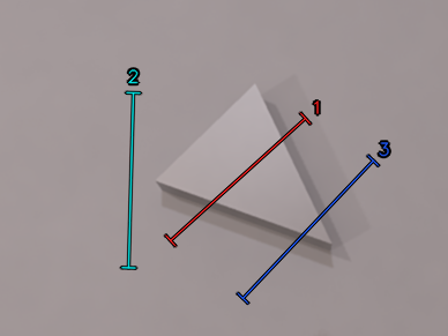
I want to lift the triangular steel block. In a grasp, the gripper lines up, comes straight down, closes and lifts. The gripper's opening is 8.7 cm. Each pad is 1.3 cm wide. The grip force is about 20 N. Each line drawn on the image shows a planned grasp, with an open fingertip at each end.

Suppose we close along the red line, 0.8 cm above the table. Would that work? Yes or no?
Yes
